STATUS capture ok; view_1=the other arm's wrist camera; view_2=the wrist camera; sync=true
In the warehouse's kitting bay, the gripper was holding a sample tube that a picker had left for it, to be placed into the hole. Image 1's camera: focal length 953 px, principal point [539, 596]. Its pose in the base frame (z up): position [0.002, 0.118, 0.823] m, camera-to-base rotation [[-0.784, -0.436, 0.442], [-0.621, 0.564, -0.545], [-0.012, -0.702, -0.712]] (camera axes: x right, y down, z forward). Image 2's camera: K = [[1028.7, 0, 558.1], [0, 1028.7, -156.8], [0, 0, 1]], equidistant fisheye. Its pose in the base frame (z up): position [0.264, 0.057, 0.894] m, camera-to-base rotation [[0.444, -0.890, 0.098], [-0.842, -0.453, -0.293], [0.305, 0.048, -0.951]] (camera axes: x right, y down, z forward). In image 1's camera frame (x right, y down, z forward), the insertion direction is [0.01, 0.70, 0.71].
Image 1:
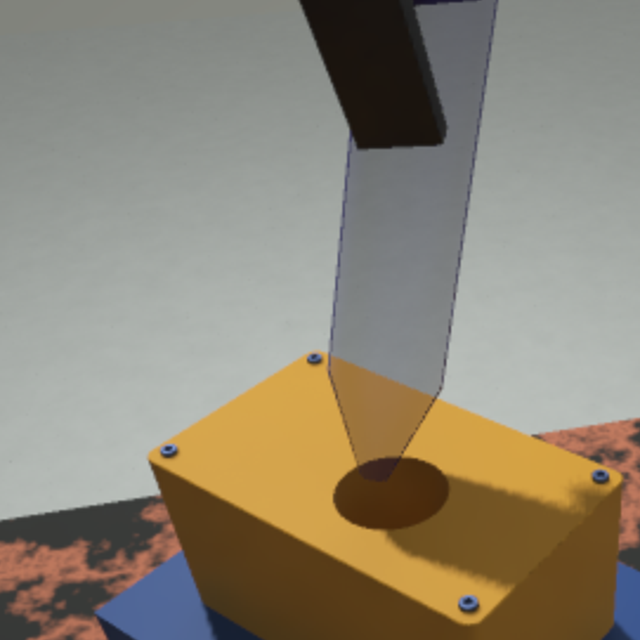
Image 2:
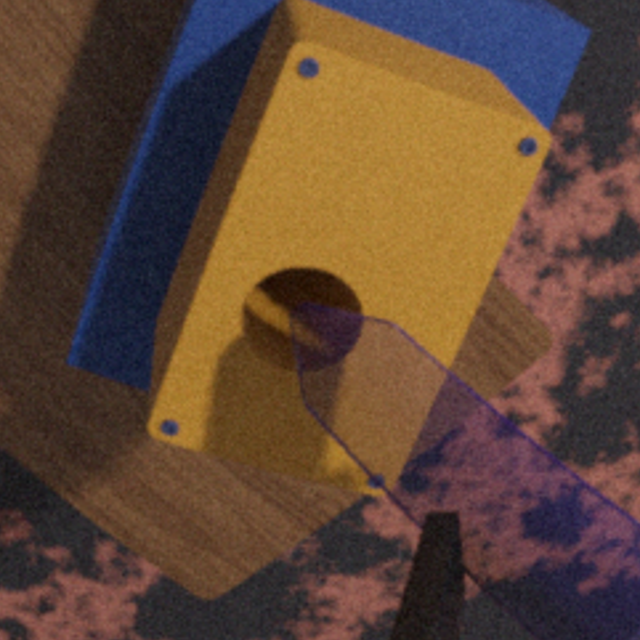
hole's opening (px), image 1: [391, 491]

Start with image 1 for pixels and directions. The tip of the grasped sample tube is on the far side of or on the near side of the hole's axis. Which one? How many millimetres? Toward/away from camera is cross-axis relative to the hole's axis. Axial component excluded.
far side, 1.5 mm

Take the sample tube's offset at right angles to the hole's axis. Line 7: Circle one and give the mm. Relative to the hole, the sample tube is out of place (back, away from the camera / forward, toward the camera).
Back, away from the camera, 1.5 mm
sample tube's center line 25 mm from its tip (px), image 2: [355, 370]
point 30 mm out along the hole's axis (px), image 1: [376, 394]
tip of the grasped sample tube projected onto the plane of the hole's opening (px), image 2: [300, 306]

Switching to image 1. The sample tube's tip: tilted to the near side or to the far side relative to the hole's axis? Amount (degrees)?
near side, 19 degrees

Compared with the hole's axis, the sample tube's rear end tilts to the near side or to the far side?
far side
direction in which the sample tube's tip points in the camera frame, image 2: [-0.65, -0.16, 0.74]
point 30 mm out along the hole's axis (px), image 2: [313, 384]
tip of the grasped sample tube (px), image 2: [301, 315]
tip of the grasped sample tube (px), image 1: [374, 476]
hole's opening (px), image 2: [302, 320]

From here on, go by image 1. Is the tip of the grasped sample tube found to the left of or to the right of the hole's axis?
left

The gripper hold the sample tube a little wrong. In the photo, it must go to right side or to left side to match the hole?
Right side
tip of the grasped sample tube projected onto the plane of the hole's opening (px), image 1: [376, 490]
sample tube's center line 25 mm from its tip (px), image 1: [385, 381]

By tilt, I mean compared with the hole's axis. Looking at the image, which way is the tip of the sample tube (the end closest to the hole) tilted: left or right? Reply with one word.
left

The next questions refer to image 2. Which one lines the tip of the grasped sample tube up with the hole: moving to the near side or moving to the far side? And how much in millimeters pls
far side, 4.1 mm
